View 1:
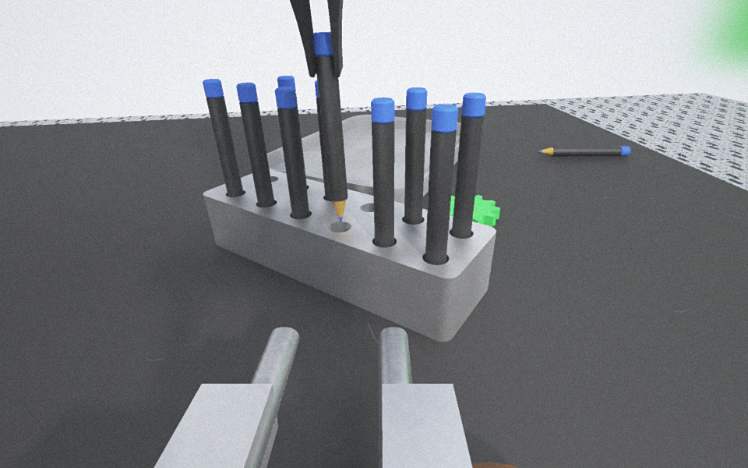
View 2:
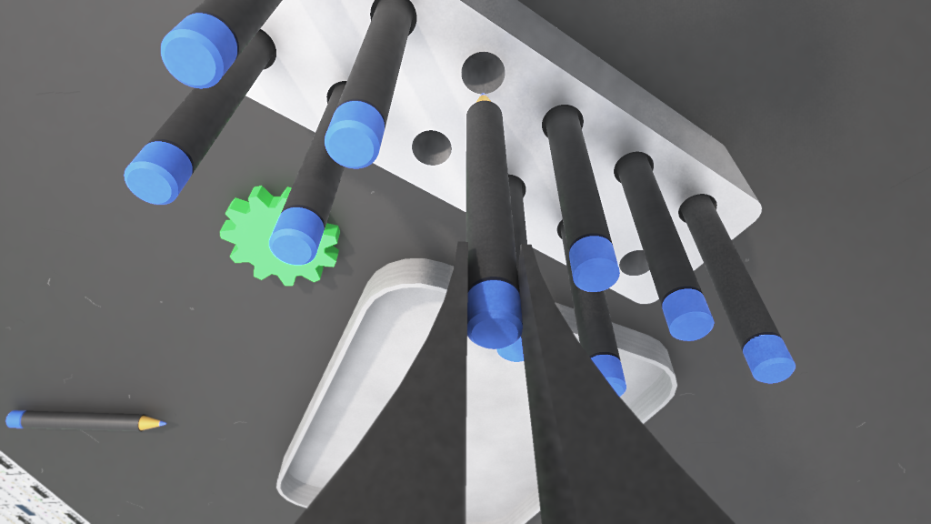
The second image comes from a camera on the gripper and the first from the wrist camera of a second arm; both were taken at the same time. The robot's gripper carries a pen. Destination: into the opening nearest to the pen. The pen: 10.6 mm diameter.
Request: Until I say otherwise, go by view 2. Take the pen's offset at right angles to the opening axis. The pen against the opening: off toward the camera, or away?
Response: away
